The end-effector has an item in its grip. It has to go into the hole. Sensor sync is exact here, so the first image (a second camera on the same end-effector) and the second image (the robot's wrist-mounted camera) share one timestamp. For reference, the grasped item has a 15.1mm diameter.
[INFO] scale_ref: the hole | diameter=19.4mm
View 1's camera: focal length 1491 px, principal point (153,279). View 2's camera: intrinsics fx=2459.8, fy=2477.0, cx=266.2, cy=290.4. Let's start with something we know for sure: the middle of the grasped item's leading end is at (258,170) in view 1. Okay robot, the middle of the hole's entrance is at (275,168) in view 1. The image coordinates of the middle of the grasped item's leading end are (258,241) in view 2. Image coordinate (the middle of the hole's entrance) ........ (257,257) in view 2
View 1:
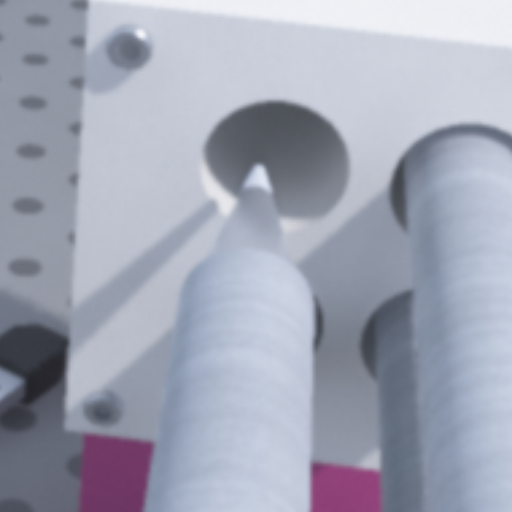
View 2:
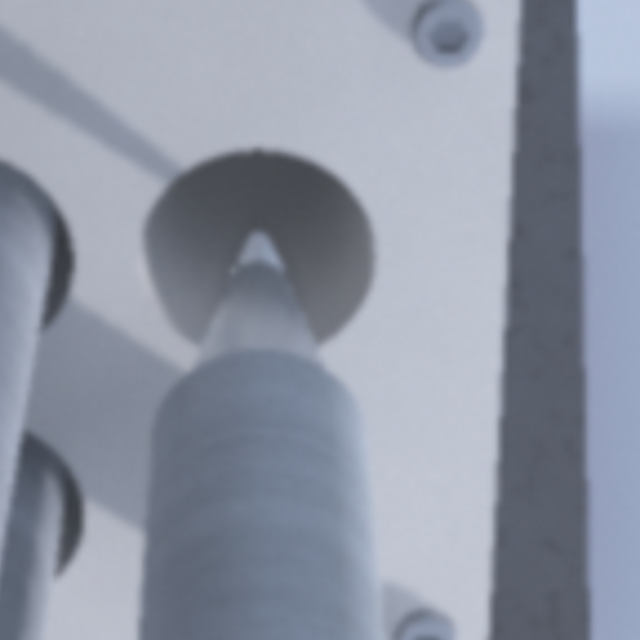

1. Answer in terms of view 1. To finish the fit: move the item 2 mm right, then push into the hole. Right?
Yes. It's already straight, so go ahead.
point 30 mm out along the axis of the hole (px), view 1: (265,297)
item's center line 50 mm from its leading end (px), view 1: (236,410)
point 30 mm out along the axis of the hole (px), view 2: (256,451)
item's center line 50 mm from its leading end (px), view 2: (260,600)
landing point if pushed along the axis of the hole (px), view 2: (258,234)
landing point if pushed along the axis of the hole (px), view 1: (258,165)
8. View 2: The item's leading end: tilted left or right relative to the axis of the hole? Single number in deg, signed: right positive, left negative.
0
